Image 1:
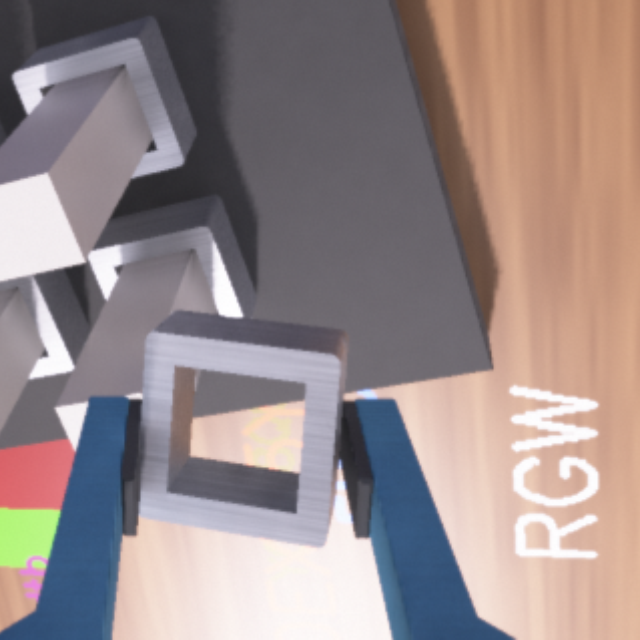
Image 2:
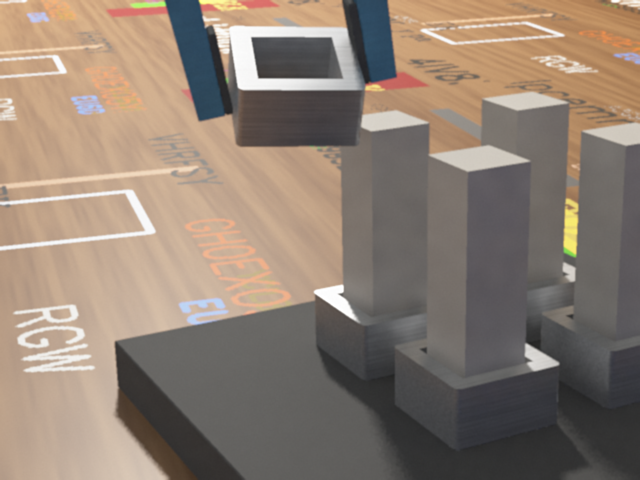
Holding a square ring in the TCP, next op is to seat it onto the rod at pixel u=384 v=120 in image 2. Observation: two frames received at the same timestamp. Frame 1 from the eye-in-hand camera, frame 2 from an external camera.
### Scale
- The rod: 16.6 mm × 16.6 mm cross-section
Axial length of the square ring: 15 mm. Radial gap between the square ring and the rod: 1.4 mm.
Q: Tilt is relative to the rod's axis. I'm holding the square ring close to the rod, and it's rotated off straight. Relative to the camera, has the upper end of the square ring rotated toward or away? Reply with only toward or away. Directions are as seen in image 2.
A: toward
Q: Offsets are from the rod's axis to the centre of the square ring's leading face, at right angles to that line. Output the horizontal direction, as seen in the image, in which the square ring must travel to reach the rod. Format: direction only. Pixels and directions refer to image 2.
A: right
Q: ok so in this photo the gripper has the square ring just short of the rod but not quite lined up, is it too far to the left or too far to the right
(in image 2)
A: too far to the left
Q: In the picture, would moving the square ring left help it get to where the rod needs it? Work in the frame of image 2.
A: No
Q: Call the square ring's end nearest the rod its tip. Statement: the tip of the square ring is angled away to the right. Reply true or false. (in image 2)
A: false
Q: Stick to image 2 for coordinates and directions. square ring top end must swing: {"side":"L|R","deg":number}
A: {"side":"L","deg":6}
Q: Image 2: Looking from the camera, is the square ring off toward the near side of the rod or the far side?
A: Near side
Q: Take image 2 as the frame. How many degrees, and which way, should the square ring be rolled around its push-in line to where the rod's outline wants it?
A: 19° counterclockwise.
